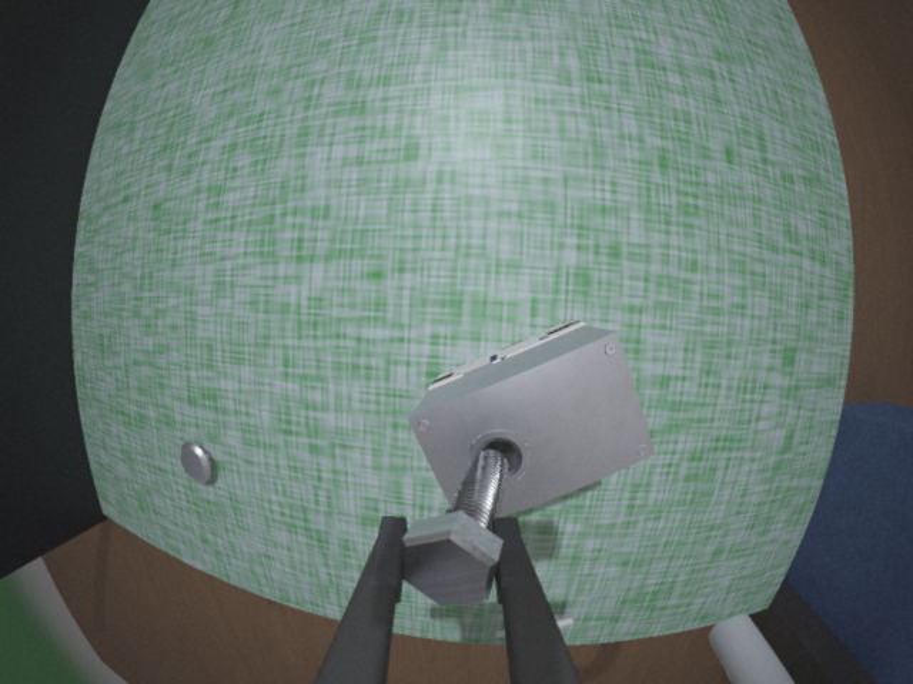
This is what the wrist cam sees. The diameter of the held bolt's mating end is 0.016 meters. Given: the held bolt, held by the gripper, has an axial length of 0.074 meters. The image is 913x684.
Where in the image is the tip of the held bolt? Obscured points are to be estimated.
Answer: (490, 465)
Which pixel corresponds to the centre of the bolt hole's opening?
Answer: (499, 459)
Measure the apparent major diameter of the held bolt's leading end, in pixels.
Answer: 33
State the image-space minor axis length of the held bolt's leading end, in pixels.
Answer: 30
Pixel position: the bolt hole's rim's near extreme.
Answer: (499, 441)
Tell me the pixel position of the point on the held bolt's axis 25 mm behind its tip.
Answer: (480, 491)
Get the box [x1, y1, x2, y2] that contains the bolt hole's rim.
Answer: [480, 441, 517, 475]
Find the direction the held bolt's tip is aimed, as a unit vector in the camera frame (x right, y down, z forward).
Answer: [0.25, -0.08, 0.97]
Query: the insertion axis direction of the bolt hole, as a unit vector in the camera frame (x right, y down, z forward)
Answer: [0.11, -0.08, 0.99]
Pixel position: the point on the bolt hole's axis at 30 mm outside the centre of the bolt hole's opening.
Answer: (499, 491)
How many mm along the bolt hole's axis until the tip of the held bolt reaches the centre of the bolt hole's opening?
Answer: 1 mm
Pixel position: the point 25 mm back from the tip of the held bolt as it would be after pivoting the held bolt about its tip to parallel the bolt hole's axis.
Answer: (489, 492)
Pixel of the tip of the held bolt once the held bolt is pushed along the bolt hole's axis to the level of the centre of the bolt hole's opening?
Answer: (490, 464)
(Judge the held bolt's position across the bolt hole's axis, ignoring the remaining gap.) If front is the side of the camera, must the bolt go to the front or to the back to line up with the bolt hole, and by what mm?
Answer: To the front, 3 mm.
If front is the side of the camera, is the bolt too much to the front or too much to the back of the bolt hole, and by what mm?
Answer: Too much to the back, 3 mm.
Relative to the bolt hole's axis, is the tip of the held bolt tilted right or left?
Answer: right
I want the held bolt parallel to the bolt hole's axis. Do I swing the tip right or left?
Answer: left
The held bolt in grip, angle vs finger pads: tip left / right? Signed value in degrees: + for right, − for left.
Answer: +15
